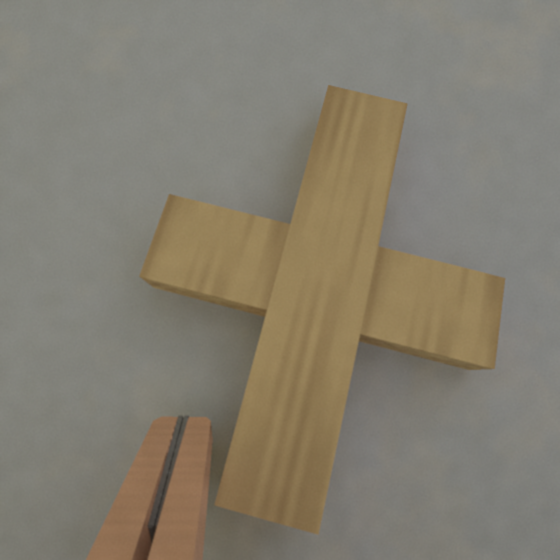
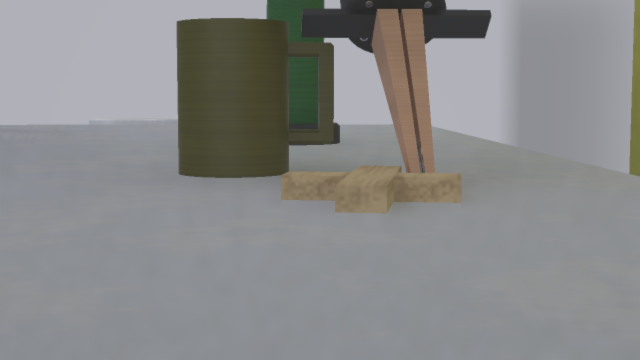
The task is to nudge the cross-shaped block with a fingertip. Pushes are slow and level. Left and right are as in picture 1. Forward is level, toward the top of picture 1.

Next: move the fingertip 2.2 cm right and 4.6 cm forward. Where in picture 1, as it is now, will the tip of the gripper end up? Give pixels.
[281, 233]

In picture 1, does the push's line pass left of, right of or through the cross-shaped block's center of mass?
Left of it

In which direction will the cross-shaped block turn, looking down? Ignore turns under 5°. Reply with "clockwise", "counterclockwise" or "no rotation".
clockwise

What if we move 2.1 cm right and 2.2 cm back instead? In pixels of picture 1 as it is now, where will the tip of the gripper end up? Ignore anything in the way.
[277, 532]

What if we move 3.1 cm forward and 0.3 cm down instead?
[194, 294]
